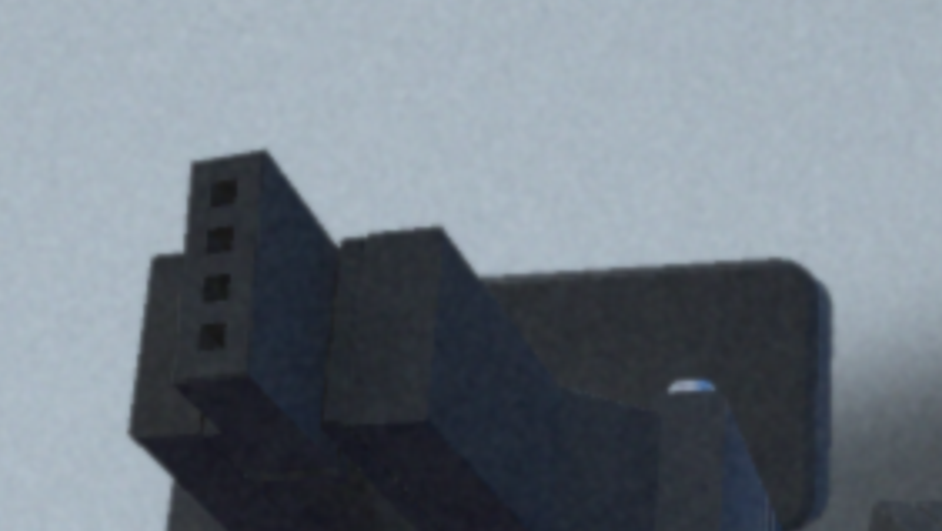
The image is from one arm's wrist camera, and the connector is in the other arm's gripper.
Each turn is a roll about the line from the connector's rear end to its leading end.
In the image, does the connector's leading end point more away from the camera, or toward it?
toward
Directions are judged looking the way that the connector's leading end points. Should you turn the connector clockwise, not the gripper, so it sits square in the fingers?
no
